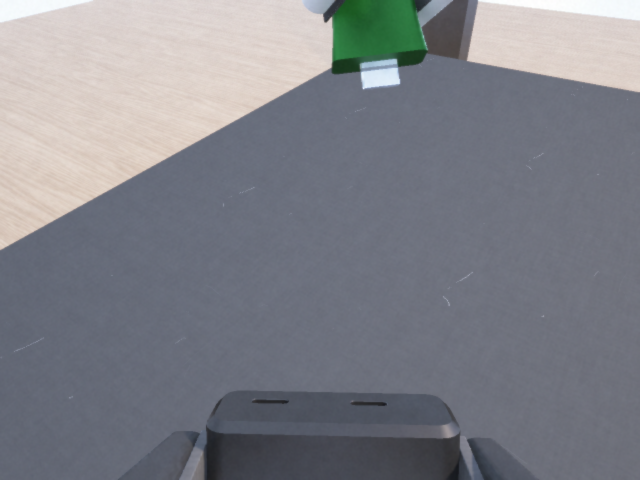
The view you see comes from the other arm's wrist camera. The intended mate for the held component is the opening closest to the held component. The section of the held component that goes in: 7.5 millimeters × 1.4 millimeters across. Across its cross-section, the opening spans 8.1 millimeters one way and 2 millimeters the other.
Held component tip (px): (381, 87)
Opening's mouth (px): (368, 403)
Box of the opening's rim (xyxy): [350, 400, 387, 405]
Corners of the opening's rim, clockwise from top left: (350, 400), (386, 401), (387, 405), (350, 404)
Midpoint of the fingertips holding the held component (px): (353, 2)
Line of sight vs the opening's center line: 65 degrees
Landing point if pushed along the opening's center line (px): (375, 408)
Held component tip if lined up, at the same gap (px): (374, 89)
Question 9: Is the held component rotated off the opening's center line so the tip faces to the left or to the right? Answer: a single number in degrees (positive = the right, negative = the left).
8
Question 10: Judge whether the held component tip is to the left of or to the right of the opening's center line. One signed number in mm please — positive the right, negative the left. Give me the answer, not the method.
1
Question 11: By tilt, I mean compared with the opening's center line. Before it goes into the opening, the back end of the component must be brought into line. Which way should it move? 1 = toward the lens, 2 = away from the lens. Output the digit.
1
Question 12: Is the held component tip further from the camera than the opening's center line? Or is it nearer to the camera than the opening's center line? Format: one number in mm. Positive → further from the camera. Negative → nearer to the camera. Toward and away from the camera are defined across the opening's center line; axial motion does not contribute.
-2
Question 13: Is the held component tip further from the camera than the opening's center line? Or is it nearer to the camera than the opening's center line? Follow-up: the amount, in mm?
2 mm nearer
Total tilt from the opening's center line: 9 degrees
